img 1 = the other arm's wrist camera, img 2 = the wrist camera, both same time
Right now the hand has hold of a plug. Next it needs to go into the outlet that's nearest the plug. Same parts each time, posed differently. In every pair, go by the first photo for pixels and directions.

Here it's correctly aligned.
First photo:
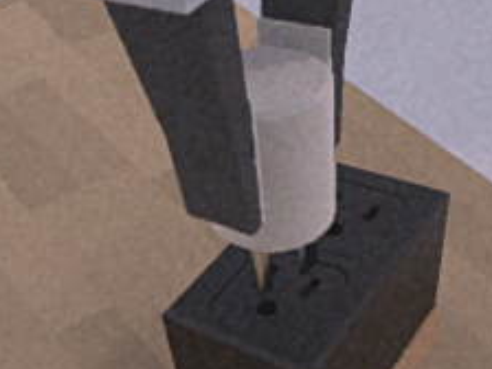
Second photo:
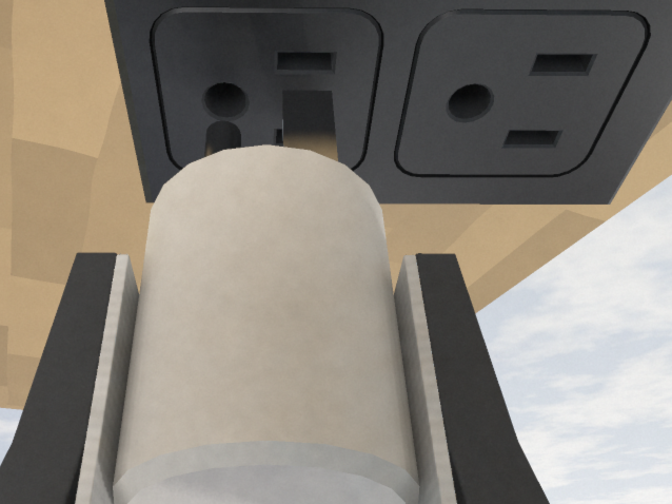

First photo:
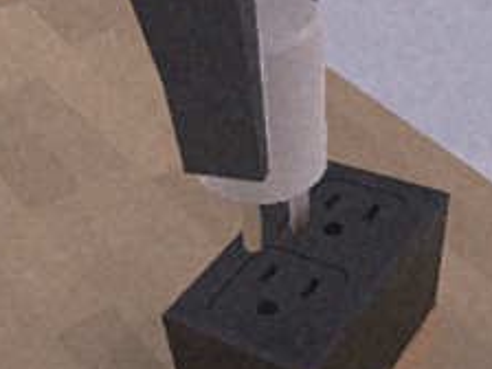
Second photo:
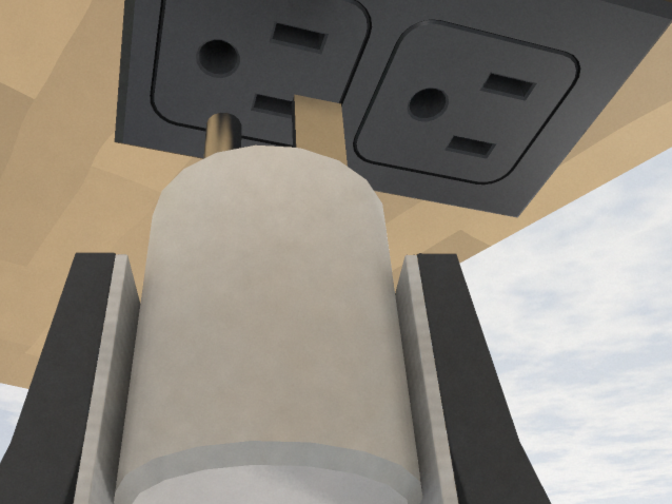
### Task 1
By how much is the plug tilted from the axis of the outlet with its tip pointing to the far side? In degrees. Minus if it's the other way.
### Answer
0

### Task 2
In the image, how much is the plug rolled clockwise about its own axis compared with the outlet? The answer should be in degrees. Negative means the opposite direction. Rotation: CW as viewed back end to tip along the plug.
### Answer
-1

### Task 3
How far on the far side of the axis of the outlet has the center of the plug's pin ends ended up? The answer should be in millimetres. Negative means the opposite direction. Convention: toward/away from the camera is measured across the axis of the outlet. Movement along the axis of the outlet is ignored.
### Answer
3
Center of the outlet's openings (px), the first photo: [278, 292]
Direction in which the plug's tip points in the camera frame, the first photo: [0.13, 0.65, 0.75]
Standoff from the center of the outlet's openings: 18 mm

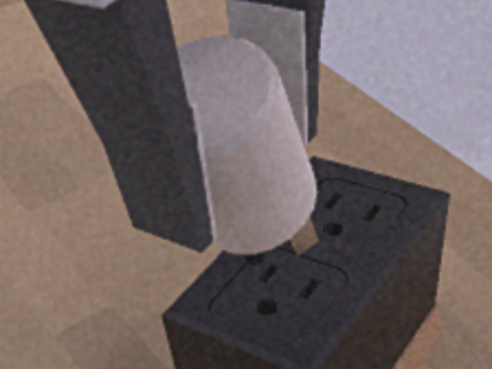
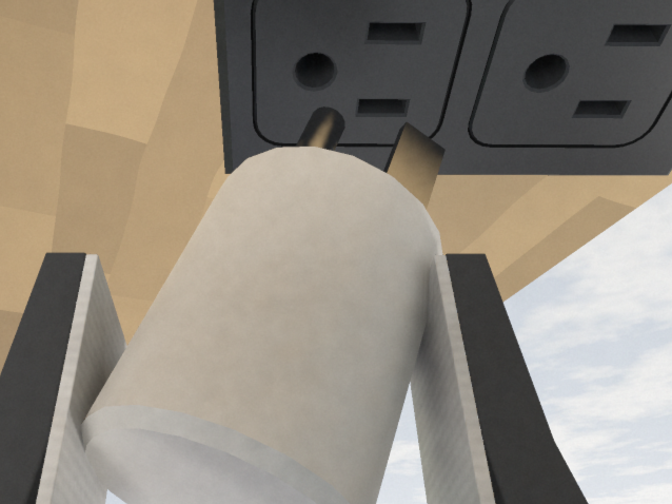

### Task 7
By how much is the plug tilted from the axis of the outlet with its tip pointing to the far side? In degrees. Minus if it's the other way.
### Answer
16

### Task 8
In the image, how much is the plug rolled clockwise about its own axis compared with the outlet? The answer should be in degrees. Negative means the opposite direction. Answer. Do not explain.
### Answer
27

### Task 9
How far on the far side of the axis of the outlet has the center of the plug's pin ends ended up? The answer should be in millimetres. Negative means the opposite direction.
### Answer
0
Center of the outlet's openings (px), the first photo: [278, 292]
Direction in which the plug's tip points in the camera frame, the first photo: [0.32, 0.39, 0.86]
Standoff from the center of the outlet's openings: 16 mm

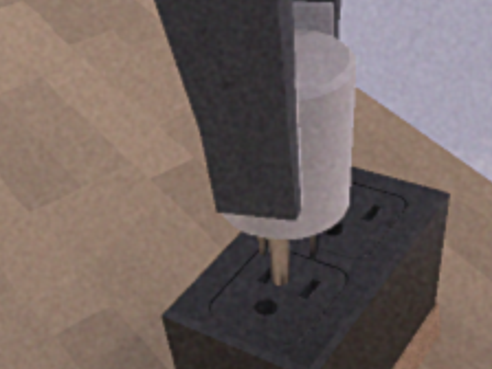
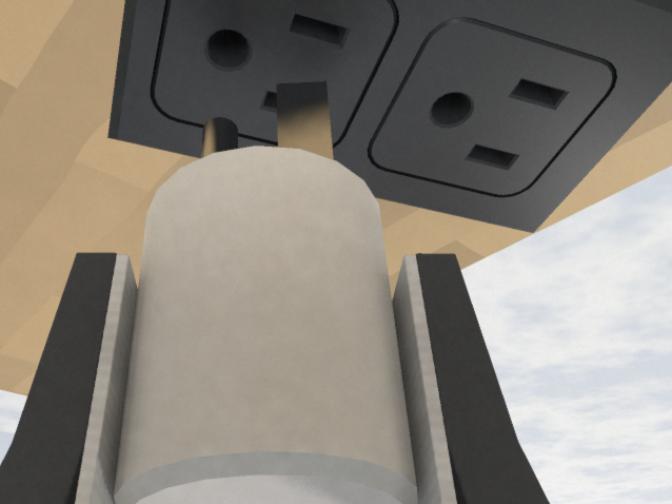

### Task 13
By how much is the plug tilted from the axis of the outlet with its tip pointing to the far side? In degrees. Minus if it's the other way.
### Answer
0

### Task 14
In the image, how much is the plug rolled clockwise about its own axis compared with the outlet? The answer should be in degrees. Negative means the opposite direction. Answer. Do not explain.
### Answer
-20

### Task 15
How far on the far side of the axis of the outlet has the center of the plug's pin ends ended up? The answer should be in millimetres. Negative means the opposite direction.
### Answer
-1
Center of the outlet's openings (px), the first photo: [278, 292]
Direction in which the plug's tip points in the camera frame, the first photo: [0.09, 0.65, 0.75]
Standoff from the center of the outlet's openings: 11 mm

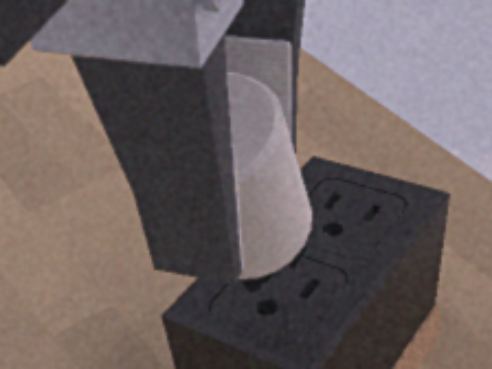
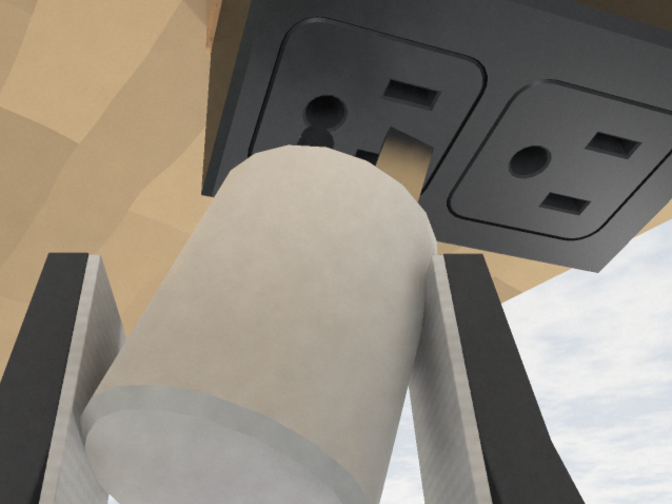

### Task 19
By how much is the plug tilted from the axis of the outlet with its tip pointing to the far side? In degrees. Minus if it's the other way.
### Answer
18

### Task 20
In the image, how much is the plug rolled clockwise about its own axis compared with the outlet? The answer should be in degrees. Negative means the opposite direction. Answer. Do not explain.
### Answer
2

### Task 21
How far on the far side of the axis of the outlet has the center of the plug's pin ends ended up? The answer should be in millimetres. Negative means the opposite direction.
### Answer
-1
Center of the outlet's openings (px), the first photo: [278, 292]
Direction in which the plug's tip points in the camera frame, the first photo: [0.28, 0.38, 0.88]
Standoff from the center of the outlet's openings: 11 mm

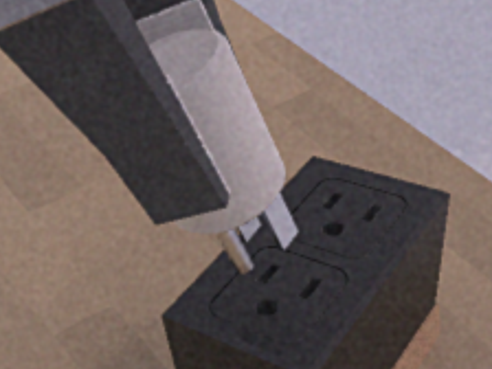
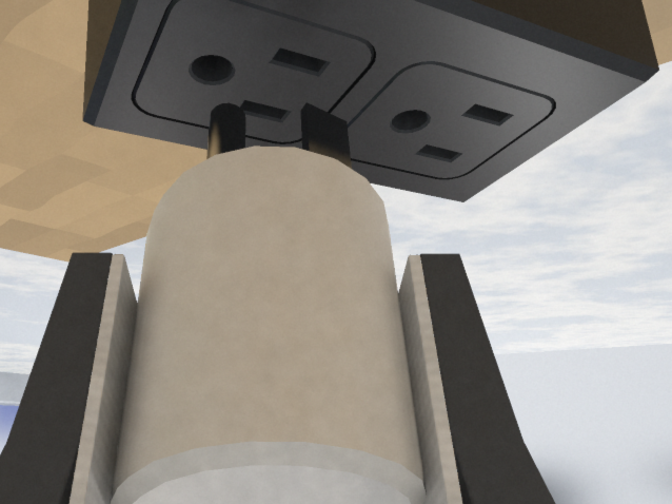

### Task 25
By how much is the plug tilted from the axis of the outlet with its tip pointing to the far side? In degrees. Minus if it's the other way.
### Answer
-1

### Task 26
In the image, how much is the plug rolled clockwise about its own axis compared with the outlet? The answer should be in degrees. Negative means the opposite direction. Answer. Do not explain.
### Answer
5

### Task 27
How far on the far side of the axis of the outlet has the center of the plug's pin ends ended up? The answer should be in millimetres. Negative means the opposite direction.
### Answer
3
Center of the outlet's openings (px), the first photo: [278, 292]
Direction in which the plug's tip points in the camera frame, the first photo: [0.42, 0.61, 0.67]
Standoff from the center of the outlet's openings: 12 mm
